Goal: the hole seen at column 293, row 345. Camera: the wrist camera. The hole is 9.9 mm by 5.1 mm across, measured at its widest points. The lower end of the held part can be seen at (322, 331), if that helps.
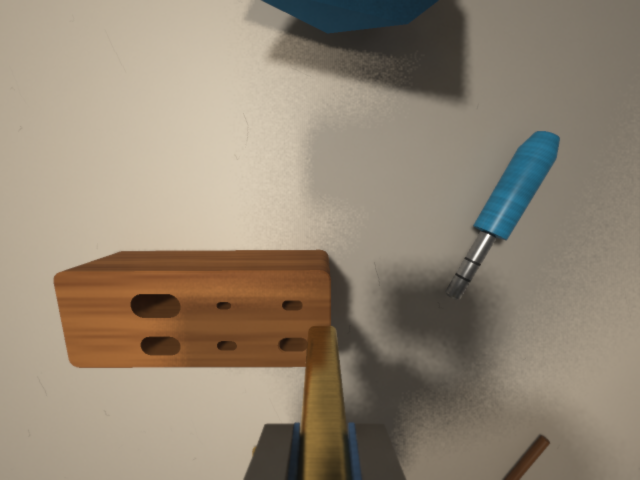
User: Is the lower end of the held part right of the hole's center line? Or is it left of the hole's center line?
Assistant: Right

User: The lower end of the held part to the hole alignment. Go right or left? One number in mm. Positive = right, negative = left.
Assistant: -9.3

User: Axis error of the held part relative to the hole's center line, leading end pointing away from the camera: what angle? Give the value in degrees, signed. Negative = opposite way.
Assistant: -1

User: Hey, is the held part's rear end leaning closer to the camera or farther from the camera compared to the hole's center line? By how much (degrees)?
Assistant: 1° farther

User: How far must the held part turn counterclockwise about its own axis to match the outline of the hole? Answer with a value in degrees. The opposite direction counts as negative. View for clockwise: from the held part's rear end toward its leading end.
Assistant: 0

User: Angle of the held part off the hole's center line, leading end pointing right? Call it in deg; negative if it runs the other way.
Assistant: 0

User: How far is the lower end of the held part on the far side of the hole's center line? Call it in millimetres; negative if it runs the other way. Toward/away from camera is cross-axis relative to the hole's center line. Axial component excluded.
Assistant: -7.1
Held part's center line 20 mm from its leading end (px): (322, 370)
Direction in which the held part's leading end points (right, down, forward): [0.00, -0.20, 0.98]
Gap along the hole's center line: 1.9 mm
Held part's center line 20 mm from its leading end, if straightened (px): (322, 370)
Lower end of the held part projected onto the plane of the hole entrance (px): (322, 329)
